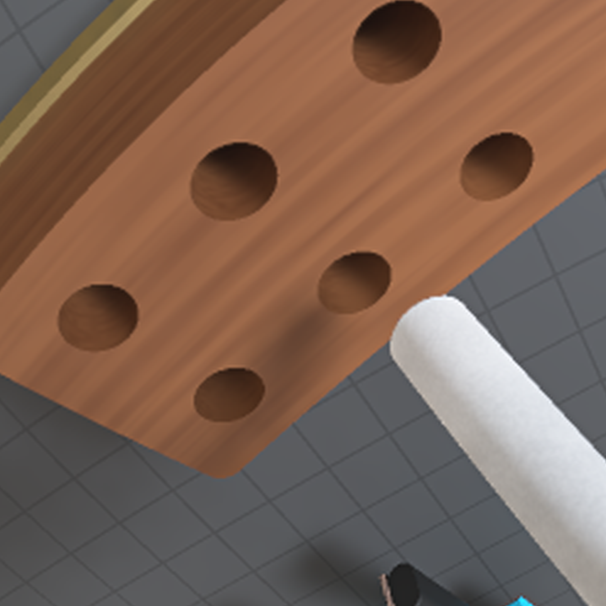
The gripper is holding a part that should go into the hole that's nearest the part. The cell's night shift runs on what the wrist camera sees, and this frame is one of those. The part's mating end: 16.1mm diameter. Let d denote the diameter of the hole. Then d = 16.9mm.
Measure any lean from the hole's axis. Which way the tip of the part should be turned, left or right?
It should be turned to the right.
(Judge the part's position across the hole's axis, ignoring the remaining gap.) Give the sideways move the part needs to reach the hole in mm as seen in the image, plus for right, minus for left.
-8.4 mm
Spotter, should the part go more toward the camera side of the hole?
No
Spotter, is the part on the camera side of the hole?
Yes
